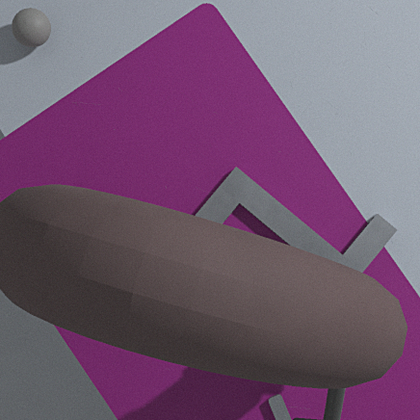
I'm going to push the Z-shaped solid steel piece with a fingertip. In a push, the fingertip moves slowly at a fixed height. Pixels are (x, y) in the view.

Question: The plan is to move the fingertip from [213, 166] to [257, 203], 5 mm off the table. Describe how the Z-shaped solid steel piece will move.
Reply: It slides along with almost no turn.
